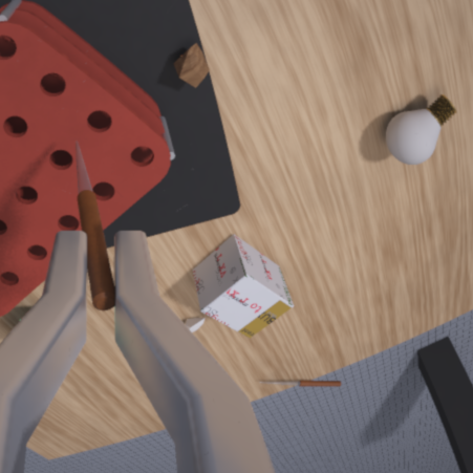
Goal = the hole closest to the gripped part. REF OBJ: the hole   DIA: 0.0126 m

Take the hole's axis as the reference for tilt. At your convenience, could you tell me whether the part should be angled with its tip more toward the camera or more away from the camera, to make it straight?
Toward
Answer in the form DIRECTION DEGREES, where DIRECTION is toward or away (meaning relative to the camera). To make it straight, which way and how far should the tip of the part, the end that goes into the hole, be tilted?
toward 4
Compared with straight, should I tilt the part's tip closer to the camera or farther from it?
Closer to the camera.
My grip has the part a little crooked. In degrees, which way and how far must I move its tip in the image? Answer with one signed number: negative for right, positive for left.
-6°
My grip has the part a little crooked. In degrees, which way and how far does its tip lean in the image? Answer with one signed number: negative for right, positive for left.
6°
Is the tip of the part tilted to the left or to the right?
The tip is tilted to the left.
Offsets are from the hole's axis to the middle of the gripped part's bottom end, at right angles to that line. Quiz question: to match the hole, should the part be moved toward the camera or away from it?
Away from it
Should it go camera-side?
No.
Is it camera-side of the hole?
Yes.
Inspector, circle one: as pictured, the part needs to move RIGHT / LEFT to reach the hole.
Right
